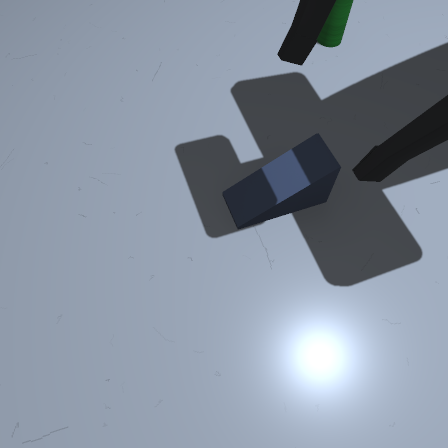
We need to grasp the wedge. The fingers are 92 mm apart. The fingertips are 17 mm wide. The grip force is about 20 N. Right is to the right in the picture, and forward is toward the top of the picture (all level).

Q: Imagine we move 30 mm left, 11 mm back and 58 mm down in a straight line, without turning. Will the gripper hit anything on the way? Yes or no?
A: Yes
